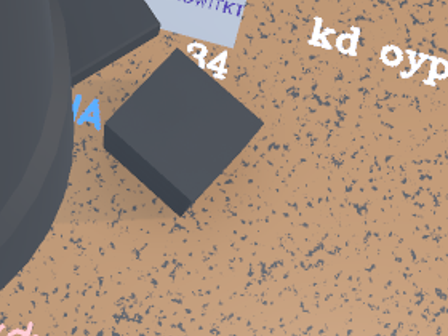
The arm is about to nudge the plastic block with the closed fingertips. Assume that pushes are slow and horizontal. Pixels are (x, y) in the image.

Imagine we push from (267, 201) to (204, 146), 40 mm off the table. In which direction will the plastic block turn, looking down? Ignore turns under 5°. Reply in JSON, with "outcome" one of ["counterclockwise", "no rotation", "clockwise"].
{"outcome": "no rotation"}
